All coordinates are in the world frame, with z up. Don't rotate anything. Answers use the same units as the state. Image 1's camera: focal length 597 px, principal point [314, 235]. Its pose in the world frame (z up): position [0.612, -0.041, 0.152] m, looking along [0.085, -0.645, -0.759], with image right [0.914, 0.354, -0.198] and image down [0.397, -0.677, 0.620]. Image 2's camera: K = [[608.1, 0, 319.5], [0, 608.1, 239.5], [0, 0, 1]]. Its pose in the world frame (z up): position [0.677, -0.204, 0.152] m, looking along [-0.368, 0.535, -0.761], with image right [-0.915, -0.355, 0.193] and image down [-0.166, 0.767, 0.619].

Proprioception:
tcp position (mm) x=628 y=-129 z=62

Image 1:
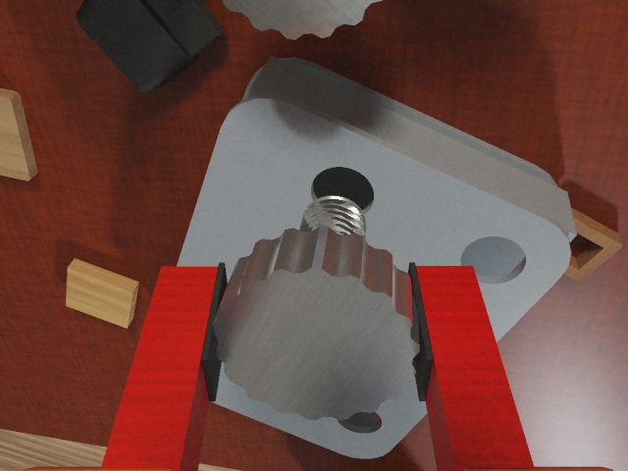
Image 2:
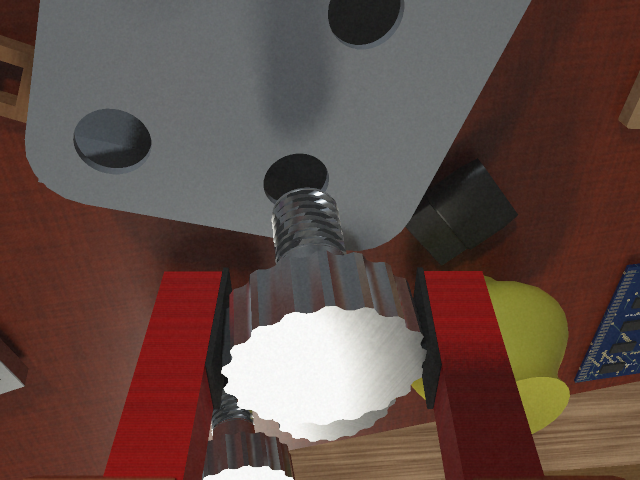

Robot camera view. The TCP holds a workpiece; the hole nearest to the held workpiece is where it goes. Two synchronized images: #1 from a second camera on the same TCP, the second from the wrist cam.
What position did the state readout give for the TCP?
x=628 y=-129 z=62
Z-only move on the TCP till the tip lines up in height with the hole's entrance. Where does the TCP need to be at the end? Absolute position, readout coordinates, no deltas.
x=628 y=-129 z=50
